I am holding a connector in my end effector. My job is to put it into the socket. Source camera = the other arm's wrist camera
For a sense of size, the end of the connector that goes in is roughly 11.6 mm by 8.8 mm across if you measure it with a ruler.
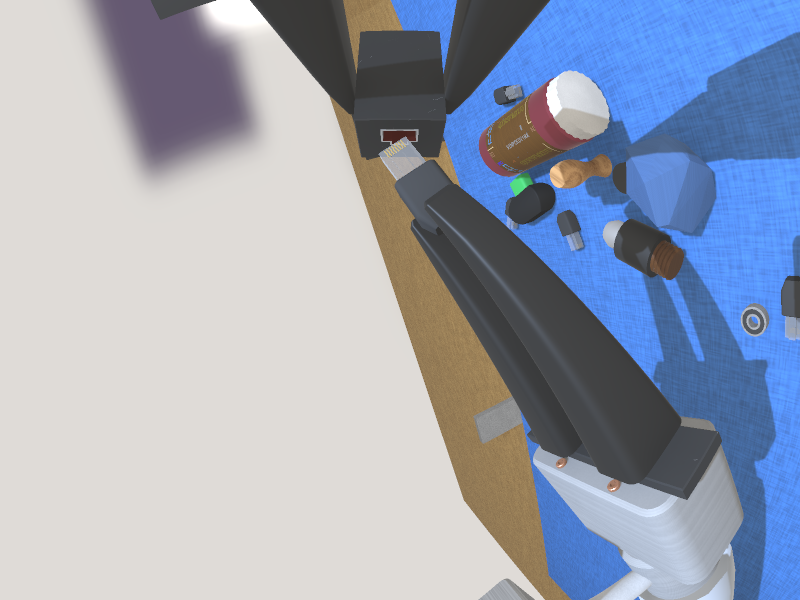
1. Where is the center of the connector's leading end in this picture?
(393, 149)
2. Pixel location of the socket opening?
(399, 135)
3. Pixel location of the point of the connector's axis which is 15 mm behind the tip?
(416, 177)
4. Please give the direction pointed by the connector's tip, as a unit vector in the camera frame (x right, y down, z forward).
[-0.52, -0.83, 0.22]
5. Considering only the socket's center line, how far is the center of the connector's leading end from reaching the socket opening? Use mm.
6 mm
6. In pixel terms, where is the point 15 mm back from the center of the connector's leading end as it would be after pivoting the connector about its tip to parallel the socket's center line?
(393, 185)
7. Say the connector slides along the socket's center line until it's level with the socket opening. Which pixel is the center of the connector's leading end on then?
(393, 135)
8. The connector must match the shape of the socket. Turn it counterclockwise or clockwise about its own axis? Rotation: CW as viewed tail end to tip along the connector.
Clockwise
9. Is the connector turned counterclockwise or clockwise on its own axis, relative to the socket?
Counterclockwise
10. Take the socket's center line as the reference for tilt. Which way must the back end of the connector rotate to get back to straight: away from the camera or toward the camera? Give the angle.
Away from the camera, 8°
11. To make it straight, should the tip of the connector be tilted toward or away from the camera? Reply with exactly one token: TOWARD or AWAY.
TOWARD
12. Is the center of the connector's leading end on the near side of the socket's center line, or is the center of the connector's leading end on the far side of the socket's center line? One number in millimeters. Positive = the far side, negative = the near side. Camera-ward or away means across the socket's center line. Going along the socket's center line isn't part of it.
0
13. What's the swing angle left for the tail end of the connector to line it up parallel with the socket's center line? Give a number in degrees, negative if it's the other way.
31
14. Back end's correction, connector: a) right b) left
b
